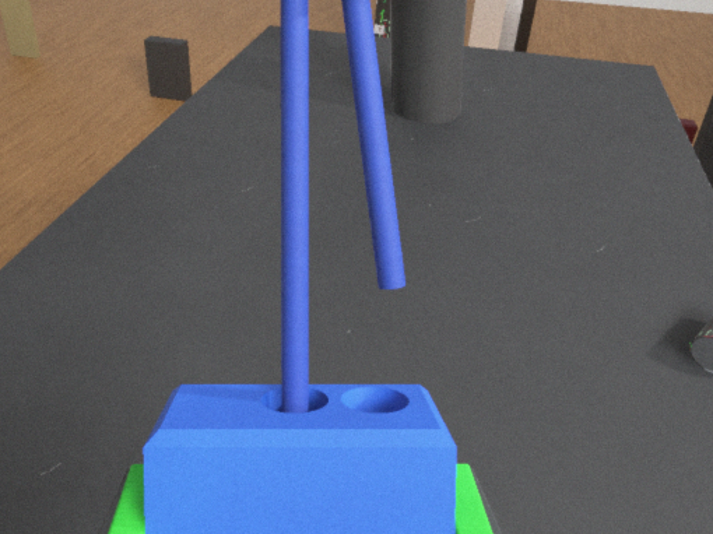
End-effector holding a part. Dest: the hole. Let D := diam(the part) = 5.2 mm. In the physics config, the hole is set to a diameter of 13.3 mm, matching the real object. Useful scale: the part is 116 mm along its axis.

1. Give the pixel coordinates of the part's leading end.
(391, 286)

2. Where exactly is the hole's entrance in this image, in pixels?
(374, 399)

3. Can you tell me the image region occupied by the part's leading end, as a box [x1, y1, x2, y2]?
[378, 283, 405, 289]

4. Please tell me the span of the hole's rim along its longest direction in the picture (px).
68 px

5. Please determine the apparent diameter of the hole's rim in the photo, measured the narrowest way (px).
26 px

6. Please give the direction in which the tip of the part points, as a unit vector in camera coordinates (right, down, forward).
[0.13, 0.99, 0.07]

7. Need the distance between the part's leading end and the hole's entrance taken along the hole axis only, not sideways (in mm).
23 mm

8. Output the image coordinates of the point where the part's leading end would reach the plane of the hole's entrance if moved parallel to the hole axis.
(390, 400)

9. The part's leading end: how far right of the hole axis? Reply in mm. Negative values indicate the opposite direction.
+3

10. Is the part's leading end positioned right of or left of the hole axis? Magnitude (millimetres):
Right, 3 mm

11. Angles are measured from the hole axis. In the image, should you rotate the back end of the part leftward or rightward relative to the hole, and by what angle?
Rightward, 8°

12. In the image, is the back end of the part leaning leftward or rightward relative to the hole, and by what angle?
Leftward, 8°

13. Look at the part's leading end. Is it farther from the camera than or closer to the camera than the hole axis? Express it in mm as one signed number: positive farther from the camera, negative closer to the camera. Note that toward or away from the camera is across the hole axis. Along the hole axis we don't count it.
0

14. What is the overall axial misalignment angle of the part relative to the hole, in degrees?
8 degrees
